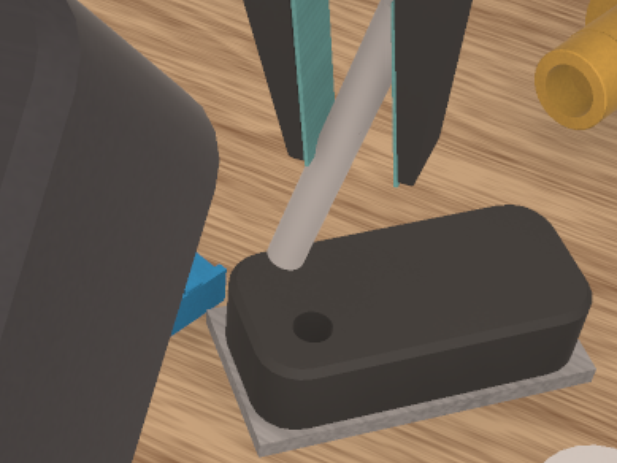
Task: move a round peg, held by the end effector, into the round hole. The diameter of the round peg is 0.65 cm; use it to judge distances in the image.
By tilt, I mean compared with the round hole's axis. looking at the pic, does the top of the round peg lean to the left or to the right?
right
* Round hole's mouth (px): (312, 327)
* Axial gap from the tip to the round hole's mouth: 15 mm
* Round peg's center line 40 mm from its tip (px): (371, 74)
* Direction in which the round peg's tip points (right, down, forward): [-0.26, 0.57, 0.78]

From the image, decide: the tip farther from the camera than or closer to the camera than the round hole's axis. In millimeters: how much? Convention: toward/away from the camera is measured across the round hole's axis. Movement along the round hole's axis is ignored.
Farther, 2 mm
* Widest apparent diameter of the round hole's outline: 41 px
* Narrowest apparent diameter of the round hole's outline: 31 px
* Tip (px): (285, 255)
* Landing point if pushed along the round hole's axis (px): (279, 314)
